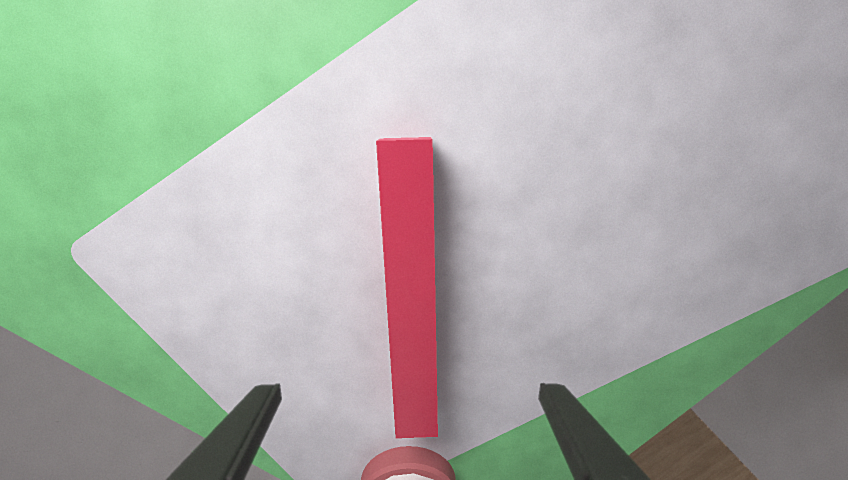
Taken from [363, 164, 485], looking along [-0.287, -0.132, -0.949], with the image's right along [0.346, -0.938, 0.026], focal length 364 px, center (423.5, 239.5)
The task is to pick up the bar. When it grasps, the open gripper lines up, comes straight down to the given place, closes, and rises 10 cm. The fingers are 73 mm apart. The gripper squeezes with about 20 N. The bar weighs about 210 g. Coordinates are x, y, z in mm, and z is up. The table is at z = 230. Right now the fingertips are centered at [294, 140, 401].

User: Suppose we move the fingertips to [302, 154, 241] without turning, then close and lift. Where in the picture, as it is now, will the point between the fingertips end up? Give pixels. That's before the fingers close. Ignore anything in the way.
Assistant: [398, 211]

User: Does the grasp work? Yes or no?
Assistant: Yes
